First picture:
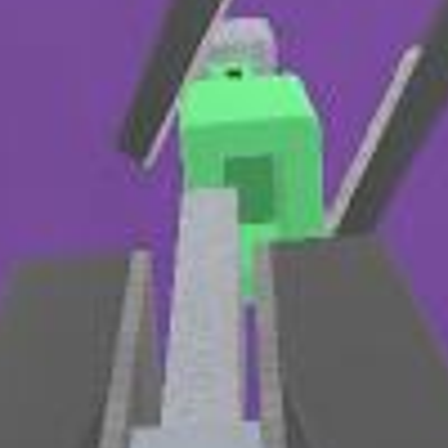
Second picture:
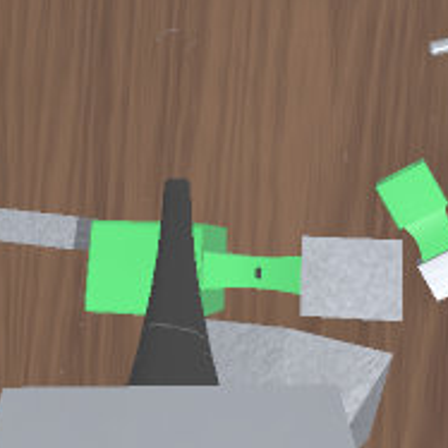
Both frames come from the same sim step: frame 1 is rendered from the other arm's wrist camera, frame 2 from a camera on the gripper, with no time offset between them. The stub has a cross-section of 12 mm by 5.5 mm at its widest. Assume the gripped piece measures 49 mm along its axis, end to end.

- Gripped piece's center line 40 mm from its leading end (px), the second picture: (343, 275)
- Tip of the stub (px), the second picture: (88, 234)
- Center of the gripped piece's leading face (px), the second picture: (109, 264)
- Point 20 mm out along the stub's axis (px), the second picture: (198, 246)
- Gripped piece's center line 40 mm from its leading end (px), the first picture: (231, 118)
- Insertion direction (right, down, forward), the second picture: [-0.98, -0.07, 0.19]

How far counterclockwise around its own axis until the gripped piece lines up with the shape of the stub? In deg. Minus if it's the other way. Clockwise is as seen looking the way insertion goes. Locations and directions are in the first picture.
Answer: 0

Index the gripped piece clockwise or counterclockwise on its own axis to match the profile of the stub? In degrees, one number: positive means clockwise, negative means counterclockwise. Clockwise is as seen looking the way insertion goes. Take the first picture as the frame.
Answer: 0
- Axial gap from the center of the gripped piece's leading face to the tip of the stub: 5.0 mm

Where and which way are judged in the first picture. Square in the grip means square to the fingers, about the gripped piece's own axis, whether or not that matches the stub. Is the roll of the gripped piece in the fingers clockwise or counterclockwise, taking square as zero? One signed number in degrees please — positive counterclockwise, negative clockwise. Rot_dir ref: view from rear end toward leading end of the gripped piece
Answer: -30
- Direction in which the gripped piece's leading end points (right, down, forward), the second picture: [-0.98, 0.00, 0.18]

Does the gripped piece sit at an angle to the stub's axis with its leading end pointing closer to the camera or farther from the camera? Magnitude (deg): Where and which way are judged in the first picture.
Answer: 0°
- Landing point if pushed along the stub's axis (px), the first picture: (258, 229)
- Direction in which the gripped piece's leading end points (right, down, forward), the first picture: [0.09, 0.32, -0.94]
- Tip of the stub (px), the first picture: (214, 243)
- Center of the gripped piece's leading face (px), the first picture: (257, 214)
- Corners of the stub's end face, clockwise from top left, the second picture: (77, 216), (102, 220), (98, 250), (72, 249)

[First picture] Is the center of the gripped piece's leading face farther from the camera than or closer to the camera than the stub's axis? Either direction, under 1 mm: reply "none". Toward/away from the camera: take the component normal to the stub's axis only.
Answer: Closer
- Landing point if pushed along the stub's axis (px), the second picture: (82, 261)

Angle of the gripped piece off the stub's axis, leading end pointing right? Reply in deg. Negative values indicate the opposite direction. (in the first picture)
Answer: +4

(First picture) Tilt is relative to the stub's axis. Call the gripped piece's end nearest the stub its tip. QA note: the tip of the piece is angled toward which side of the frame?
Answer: Right

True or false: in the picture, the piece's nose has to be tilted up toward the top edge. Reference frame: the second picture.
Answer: True
